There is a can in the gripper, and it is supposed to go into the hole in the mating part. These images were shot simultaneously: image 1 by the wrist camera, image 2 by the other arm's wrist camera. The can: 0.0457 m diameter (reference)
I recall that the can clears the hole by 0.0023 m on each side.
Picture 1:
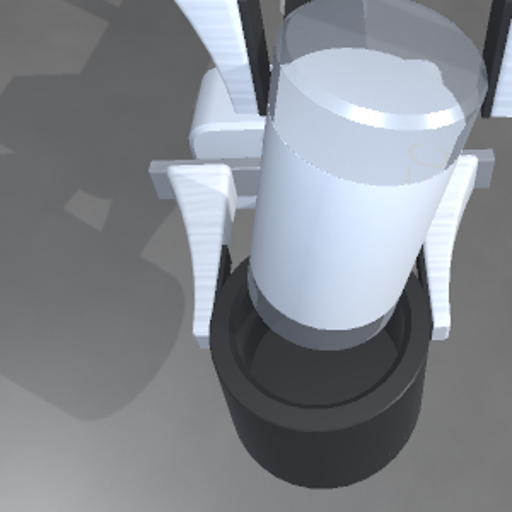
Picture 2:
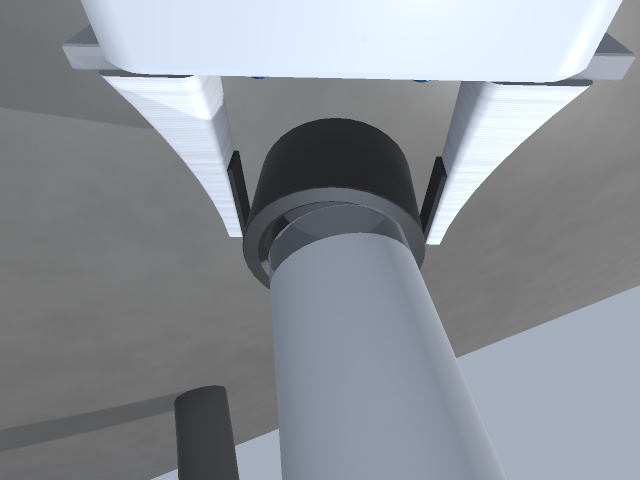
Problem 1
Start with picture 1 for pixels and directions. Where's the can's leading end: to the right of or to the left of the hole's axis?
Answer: Right
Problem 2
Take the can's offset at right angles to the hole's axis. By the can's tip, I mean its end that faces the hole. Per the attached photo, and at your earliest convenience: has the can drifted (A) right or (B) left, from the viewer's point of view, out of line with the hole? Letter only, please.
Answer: A
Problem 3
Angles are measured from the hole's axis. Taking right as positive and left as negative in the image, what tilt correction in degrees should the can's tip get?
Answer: 11°
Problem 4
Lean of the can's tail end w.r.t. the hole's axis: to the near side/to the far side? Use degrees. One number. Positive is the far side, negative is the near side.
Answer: -2
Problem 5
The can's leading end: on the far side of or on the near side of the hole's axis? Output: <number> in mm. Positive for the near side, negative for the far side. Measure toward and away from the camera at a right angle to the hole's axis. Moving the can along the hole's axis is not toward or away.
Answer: -8.8
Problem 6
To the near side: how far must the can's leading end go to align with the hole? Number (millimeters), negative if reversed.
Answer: 8.8
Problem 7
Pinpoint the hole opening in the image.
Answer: (320, 316)
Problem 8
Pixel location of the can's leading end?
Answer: (323, 281)
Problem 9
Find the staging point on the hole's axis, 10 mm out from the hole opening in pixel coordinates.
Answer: (318, 297)
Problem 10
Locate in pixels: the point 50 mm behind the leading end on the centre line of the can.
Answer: (352, 172)
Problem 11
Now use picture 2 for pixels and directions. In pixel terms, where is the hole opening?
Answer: (332, 258)
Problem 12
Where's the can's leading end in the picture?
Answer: (336, 251)
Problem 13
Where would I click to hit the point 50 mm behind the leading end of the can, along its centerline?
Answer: (371, 404)
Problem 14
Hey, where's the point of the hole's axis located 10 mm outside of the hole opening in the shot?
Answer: (332, 280)
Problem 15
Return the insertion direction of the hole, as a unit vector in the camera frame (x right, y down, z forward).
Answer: [0.05, -0.72, 0.69]
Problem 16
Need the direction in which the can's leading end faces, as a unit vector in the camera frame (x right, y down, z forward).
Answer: [-0.14, -0.73, 0.67]
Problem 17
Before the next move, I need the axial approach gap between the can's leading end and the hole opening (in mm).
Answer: 4.5 mm
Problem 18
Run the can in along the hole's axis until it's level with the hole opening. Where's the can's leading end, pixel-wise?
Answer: (336, 242)
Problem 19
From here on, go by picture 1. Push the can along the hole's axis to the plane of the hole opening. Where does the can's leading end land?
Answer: (323, 289)
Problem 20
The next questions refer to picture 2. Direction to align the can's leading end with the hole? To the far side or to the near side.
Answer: Far side
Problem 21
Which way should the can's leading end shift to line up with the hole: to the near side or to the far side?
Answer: Far side
